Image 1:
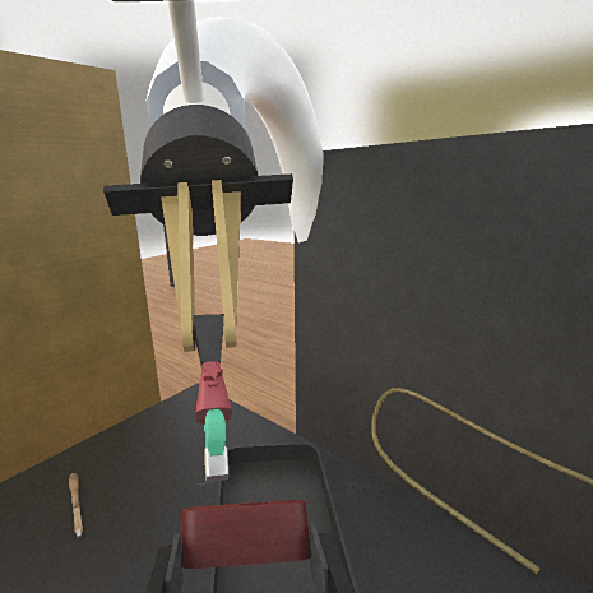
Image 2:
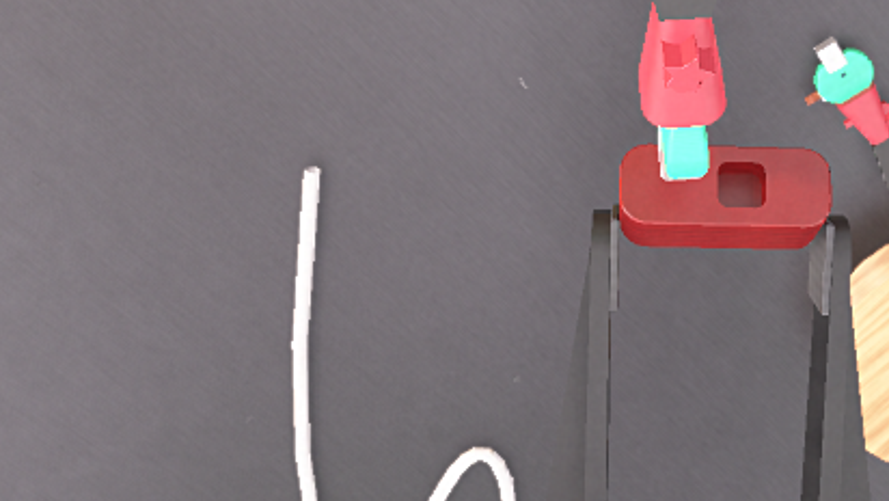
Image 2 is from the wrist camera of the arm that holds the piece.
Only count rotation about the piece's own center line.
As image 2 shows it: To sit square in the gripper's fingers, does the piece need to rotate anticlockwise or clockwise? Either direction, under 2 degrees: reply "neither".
Clockwise
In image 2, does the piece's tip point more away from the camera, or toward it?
Away
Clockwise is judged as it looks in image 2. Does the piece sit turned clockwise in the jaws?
No
